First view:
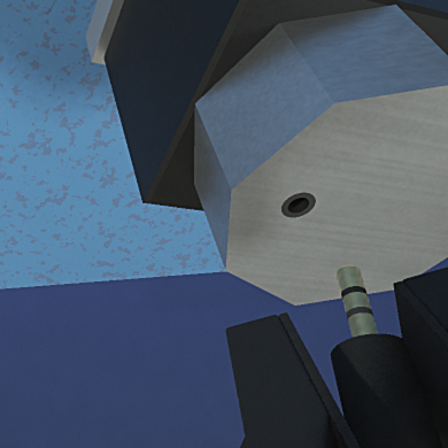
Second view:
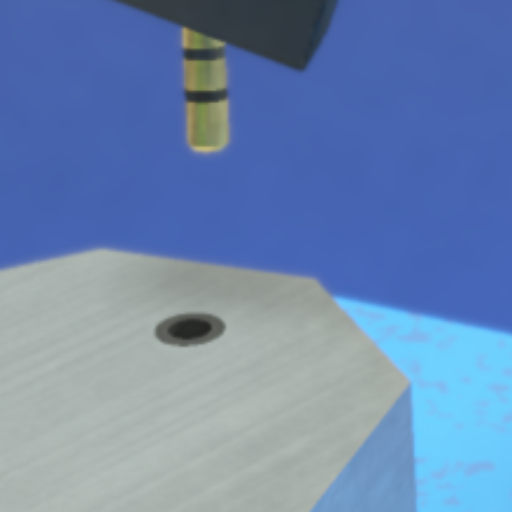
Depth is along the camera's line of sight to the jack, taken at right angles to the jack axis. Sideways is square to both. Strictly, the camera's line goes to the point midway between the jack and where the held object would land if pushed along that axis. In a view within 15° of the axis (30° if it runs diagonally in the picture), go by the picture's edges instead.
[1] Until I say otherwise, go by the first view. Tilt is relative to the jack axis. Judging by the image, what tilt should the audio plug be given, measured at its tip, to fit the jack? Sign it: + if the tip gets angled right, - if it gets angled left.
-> -11°

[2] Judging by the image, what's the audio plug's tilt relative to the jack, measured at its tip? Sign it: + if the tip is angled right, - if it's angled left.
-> 11°

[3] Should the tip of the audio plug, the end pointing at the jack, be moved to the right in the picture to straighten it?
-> No

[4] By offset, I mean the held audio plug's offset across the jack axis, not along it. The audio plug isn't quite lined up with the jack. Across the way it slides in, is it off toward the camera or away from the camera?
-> toward

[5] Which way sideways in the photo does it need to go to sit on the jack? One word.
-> left

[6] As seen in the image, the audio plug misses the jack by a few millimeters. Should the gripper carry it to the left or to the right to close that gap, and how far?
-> To the left, 2.1 mm
